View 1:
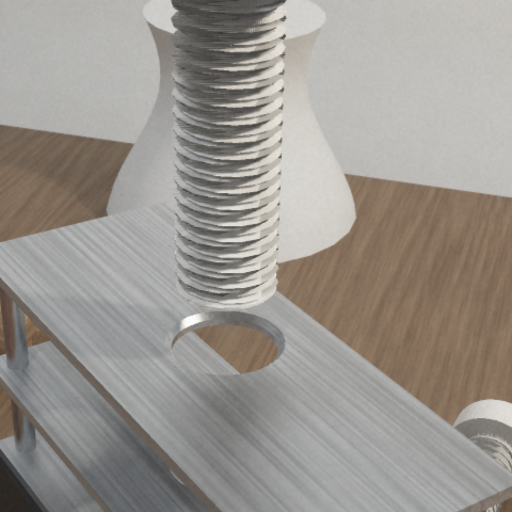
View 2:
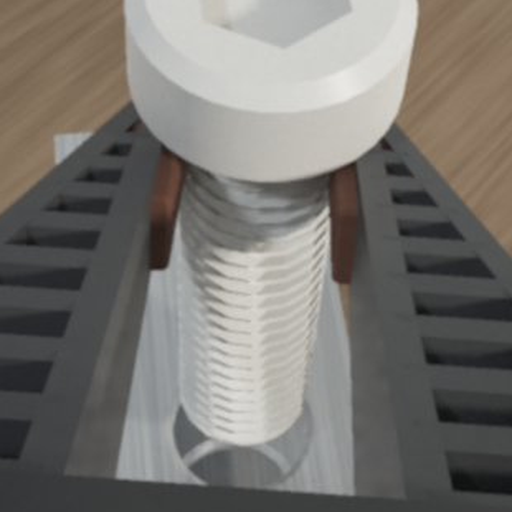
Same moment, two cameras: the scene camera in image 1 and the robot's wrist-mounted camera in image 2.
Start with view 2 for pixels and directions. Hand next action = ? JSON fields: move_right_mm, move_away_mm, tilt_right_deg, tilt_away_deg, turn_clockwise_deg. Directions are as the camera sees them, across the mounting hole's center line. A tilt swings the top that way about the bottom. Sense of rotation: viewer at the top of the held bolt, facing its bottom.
{"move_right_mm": -0.2, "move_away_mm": -0.1, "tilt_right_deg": 0, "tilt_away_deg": 0, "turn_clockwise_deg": 0}

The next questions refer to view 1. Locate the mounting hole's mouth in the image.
x=225, y=341

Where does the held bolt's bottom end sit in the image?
x=226, y=286

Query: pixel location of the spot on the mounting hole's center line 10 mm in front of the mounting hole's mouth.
x=225, y=297

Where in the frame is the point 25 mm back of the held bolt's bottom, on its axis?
x=227, y=166

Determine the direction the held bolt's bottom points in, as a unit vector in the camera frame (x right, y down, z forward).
[-0.05, 0.85, 0.52]

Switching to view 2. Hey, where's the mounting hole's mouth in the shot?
x=239, y=424

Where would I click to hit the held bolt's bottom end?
x=243, y=386

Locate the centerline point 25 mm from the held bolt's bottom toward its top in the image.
x=249, y=302

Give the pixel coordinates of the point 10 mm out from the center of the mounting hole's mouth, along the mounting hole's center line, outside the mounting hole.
x=241, y=394

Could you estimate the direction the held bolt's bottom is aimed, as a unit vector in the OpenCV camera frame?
[-0.05, 0.67, 0.74]

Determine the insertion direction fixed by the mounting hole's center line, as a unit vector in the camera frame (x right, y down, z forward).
[-0.05, 0.67, 0.74]

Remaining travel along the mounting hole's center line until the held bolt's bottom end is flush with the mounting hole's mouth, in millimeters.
12.3 mm

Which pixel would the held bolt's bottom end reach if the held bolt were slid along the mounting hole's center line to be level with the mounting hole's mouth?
x=240, y=423

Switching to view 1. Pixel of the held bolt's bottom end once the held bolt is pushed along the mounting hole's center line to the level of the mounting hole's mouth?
x=225, y=340
